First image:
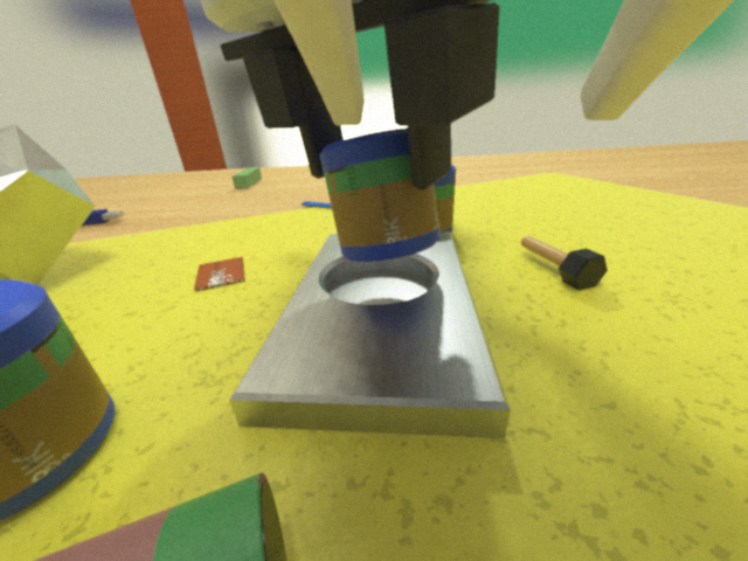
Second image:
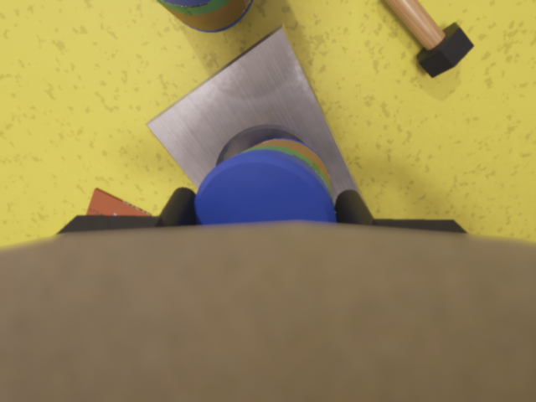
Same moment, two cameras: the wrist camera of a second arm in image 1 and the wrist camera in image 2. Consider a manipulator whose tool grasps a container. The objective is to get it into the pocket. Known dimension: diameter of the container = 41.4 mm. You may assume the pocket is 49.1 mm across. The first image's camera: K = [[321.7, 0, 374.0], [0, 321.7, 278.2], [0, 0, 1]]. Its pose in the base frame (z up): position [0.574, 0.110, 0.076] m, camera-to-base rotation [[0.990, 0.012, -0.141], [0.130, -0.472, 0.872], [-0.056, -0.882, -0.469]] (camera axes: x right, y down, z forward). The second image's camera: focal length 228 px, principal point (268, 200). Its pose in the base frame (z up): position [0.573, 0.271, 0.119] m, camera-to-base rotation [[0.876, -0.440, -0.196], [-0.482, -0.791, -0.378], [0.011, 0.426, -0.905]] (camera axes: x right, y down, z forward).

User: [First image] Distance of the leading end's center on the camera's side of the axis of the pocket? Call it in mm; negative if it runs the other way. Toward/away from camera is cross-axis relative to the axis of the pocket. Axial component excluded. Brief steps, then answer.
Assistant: The first image: leading end at (391, 248), pocket at (378, 272)
The second image: leading end at (282, 185), pocket at (268, 180)
Let g be the gap along the axis, d the offset away from the first image's camera, and s the offset to the right in the first image
s ≈ 5.9 mm
In the first image it looks 9.6 mm out along the axis: 0.89 g + 0.45 d - 0.01 s = 9.6
In the second image it looks 2.7 mm out along the axis: 0.34 g - 0.78 d - 0.52 s = 2.7
Solving: g = 12.0 mm, d = -2.2 mm
=> 2.2
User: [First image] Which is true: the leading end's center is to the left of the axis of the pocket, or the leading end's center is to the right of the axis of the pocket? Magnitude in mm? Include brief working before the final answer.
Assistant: Leading end at (391, 248), pocket at (378, 272)
Gap along the axis ≈ 11.9 mm
Pushed straight in, it lands at (391, 273)
Its miss has a component of 13.5 px to the right
Scale that way ≈ 2.27 px/mm
Offset = 13.5 / 2.27 = 5.9 mm
=> 5.9 mm right
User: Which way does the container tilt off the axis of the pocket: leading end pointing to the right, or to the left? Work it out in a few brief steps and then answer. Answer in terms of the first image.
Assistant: Leading end at (391, 248)
30 mm back along its center line: (378, 174)
If it were straight, that would be at (388, 174)
The difference has a component of 10.3 px to the left
At about 2.6 px/mm, that's 10.3 / 2.6 = 4.0 mm
Its back end leans asin(4.0 / 30) = 8° that way, so its leading end points to the right
=> right
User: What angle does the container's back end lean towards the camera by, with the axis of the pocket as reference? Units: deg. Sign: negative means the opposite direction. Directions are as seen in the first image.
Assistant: -11
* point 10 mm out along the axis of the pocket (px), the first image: (377, 251)
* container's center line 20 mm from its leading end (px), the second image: (274, 201)
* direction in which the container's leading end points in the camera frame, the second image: [0.21, -0.35, 0.92]
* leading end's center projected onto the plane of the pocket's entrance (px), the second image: (280, 176)
